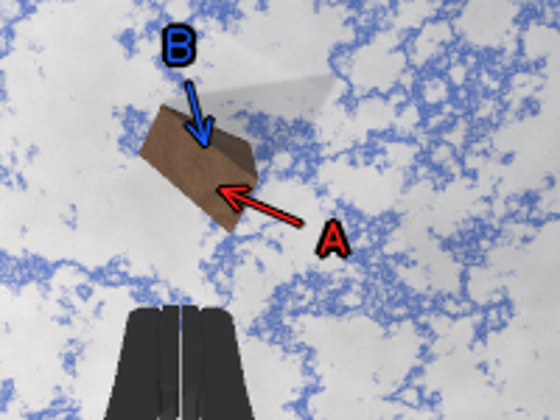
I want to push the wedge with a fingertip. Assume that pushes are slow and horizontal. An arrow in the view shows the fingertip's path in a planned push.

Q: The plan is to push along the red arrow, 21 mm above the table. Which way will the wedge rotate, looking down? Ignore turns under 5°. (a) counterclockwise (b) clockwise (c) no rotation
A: b
